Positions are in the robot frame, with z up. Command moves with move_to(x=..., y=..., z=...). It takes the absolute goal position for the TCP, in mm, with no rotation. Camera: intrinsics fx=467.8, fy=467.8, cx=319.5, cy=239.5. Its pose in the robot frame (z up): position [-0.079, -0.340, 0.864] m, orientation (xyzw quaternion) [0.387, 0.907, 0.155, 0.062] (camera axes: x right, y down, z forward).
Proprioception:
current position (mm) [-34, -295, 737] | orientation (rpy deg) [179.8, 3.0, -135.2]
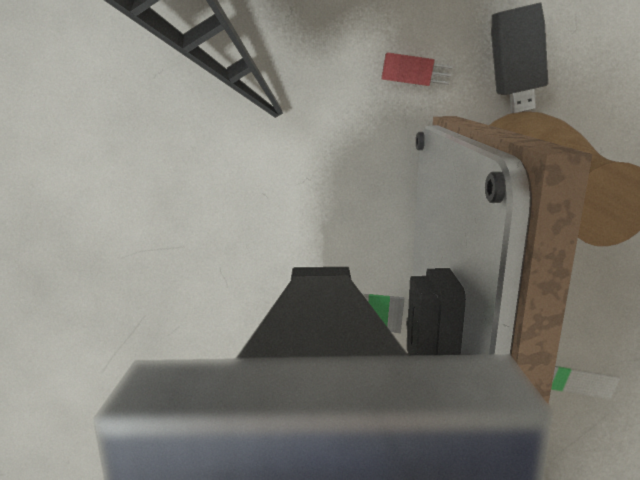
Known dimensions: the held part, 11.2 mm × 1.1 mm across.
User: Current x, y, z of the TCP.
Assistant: [-34, -295, 737]
